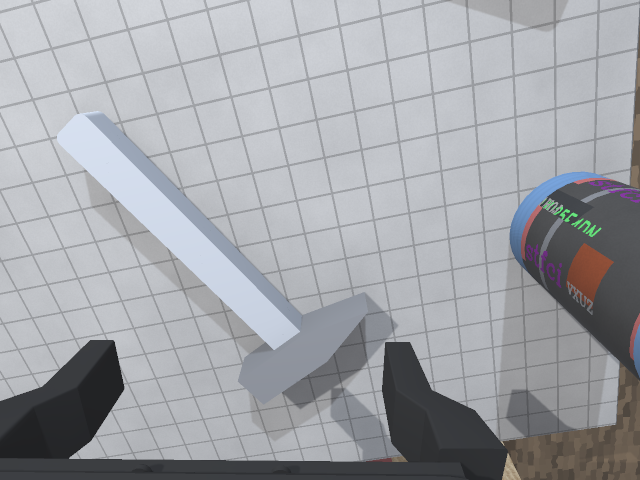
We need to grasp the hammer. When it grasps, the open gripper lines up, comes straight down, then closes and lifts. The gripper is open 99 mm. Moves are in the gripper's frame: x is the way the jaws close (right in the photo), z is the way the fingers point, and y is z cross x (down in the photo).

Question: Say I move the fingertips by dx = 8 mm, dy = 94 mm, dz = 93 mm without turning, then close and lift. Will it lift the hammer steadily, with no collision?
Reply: No.

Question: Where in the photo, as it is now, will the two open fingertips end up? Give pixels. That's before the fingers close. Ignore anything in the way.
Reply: [220, 392] and [369, 393]
